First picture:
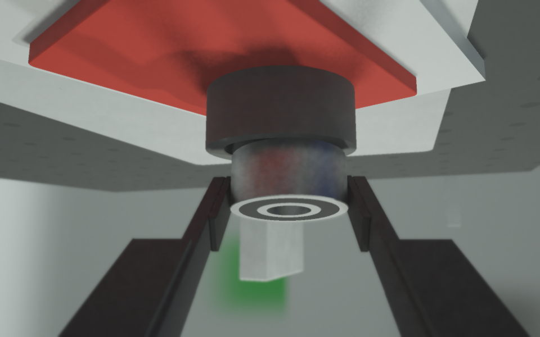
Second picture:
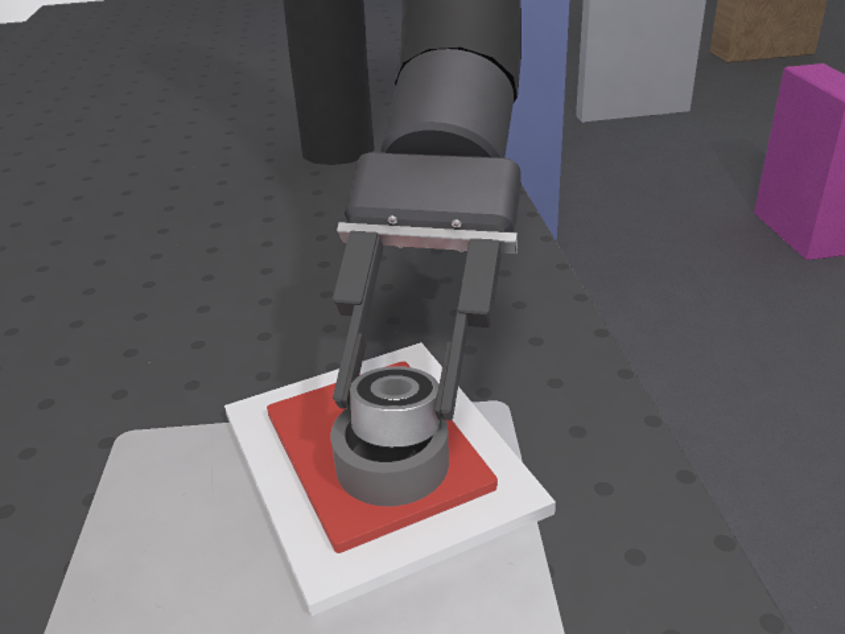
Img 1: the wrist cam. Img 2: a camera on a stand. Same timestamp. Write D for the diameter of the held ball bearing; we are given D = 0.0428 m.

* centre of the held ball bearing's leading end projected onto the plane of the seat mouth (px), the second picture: (396, 428)

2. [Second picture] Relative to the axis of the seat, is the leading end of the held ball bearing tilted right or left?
left

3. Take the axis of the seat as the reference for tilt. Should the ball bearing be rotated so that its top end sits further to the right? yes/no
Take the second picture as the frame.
no
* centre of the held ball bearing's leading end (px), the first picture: (288, 160)
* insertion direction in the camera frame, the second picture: [0.05, 0.82, 0.56]
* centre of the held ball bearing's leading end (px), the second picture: (395, 422)

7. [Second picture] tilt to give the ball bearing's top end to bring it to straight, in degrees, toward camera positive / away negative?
+9°

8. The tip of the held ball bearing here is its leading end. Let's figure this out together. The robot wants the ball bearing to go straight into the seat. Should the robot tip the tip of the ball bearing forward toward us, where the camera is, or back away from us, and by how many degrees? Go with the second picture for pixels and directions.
Back away from us, 9 degrees.
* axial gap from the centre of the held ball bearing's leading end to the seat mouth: 0.0038 m
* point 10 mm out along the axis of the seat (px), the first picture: (280, 176)
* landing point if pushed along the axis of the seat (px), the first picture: (288, 150)
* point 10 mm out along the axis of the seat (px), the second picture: (387, 414)
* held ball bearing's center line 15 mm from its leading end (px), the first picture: (288, 198)
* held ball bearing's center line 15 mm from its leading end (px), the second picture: (394, 395)
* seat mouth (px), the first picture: (280, 151)
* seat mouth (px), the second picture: (389, 430)
